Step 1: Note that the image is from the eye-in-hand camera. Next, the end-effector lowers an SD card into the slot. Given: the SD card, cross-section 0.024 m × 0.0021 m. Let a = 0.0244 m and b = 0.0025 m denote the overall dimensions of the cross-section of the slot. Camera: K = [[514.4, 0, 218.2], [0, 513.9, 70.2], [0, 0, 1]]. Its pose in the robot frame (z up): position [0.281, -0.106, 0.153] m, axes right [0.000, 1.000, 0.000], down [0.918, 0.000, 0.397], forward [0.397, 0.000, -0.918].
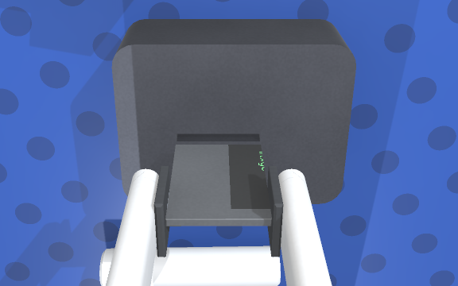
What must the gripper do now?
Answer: It's lined up and straight, so push it straight in.
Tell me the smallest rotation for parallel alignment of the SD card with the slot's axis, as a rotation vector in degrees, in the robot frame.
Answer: [0, 0, 0]
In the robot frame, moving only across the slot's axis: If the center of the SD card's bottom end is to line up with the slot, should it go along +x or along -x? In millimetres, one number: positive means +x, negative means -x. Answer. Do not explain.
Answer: 0.0
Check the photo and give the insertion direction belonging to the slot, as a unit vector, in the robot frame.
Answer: [0.00, 0.00, -1.00]
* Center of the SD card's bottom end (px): [218, 147]
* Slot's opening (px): [218, 137]
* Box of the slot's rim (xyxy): [176, 133, 260, 141]
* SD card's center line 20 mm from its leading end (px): [218, 190]
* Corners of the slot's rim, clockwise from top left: [176, 133], [260, 133], [259, 141], [176, 141]
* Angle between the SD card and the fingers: 1 degree
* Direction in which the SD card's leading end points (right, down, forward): [0.00, -0.40, 0.92]
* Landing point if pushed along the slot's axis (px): [218, 137]
